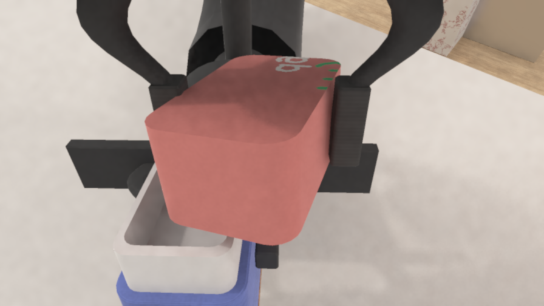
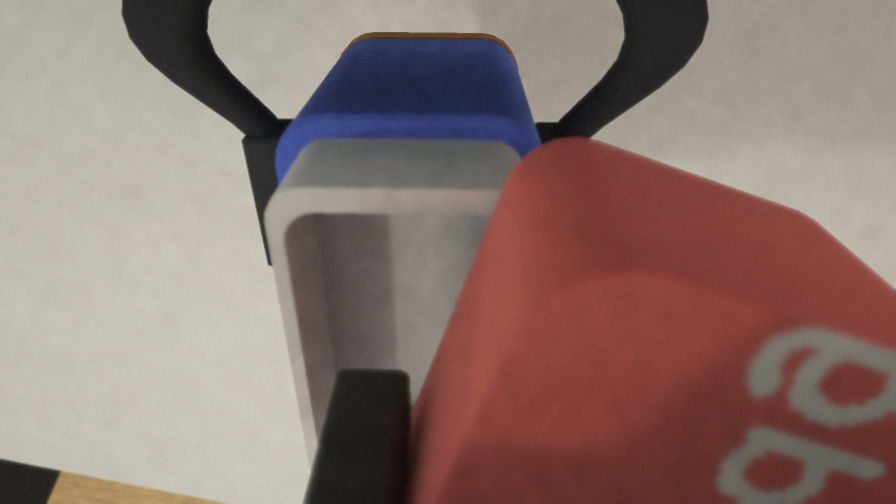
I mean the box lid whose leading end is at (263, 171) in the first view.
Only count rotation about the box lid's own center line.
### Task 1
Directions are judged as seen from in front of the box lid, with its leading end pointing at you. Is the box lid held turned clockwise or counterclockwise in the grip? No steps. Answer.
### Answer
counterclockwise
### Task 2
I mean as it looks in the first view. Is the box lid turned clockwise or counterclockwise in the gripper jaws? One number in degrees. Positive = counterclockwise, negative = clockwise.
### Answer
-18
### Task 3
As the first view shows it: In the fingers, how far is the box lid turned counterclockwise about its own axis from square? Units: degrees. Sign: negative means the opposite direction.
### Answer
-18
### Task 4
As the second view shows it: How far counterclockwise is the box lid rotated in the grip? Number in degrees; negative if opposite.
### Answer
-18
